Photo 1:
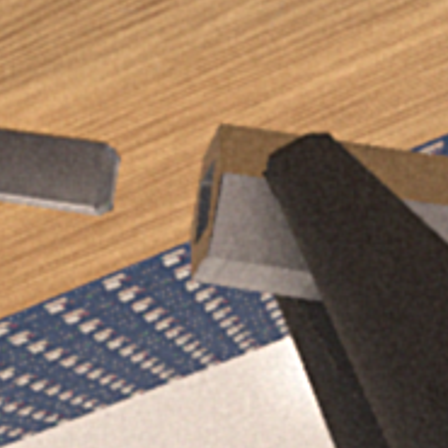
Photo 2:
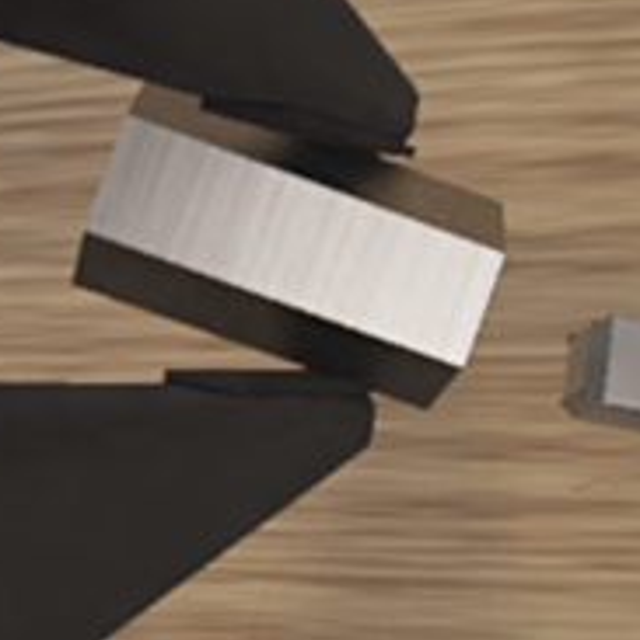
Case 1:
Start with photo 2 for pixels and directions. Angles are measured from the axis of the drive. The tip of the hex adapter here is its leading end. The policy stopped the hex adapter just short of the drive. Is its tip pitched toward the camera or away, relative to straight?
Its tip is pitched toward the camera.

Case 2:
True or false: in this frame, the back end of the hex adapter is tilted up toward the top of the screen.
True

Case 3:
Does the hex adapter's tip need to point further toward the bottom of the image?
No

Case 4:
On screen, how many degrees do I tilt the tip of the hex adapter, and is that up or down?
8°, up

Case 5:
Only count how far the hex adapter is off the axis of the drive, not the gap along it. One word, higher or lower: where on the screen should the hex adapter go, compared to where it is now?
lower

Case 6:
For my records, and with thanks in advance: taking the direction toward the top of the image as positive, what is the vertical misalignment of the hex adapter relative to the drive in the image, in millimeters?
+3.3 mm

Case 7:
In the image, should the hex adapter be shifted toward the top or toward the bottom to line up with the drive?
Toward the bottom
